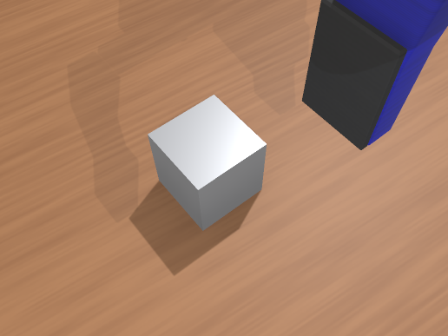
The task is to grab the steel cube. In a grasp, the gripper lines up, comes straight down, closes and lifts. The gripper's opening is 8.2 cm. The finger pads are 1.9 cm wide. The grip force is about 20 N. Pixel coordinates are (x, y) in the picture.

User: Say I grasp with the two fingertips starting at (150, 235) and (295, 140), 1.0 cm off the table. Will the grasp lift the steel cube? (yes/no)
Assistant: yes
